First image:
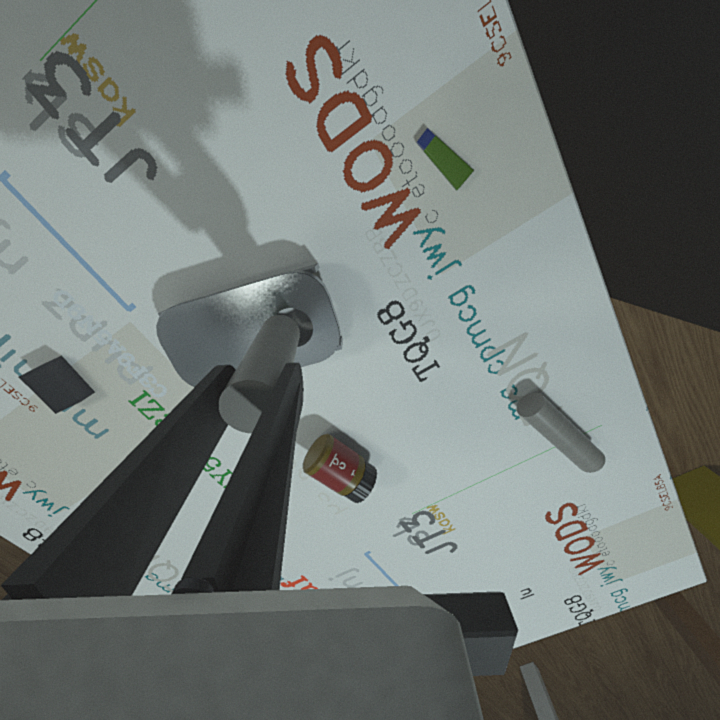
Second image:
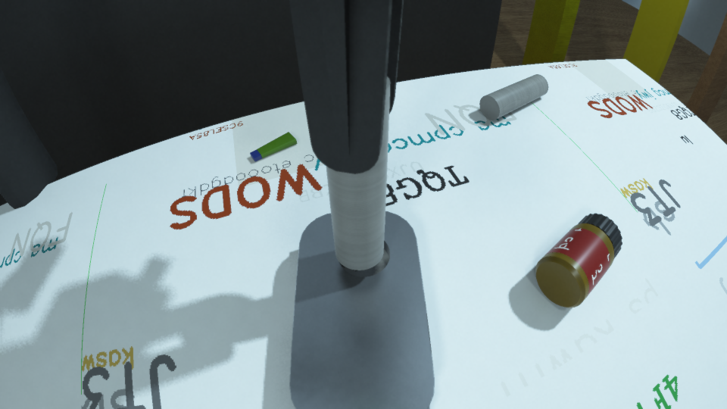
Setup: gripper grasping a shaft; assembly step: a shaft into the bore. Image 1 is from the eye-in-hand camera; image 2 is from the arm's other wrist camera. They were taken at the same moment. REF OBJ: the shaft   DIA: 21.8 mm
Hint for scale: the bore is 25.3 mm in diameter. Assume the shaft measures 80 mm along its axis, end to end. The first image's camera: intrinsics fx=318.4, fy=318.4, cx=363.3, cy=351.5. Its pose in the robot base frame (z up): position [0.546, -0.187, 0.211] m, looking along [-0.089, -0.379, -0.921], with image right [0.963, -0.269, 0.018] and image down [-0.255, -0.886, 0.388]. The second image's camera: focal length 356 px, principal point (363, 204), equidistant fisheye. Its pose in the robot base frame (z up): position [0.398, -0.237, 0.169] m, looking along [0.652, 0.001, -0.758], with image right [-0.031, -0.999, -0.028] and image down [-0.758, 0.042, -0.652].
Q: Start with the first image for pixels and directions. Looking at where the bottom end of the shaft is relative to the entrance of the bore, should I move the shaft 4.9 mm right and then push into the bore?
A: Not yet. Tilt the shaft's back end 5° left, pivoting on its tip. Then make that move, and push it straight in.
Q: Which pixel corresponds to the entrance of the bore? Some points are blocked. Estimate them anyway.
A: (292, 328)
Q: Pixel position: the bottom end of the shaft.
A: (280, 332)
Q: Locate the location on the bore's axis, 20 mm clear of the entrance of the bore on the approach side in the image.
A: (285, 339)
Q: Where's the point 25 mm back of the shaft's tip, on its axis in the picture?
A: (274, 348)
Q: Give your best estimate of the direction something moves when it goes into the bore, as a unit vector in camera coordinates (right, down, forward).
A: [-0.02, -0.39, 0.92]
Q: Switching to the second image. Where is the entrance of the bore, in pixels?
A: (363, 253)
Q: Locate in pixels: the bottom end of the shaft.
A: (359, 250)
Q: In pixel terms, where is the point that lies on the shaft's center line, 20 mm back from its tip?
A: (358, 220)
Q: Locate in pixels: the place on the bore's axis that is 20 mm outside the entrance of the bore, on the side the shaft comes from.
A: (362, 229)
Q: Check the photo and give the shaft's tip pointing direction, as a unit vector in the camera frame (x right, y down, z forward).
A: [0.01, 0.72, 0.69]
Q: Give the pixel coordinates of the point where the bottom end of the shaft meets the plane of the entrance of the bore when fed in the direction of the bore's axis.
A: (360, 262)
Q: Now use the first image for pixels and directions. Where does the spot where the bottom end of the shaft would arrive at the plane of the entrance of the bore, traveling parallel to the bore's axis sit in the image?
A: (284, 327)
